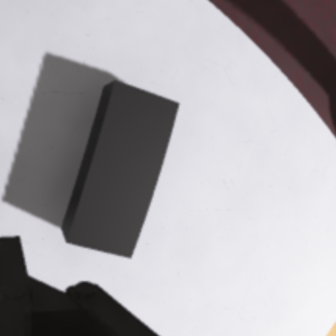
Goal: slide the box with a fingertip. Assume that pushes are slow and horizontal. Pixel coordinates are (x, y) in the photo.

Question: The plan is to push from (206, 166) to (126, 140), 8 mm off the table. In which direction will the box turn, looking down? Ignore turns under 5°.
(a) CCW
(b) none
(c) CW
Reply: a
